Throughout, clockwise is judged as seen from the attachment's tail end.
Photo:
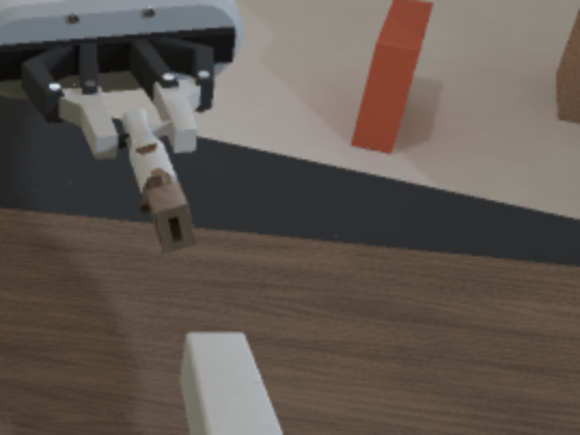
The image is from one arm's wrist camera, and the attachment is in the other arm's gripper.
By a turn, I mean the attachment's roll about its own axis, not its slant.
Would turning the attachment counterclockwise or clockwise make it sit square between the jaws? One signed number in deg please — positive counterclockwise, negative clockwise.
+14
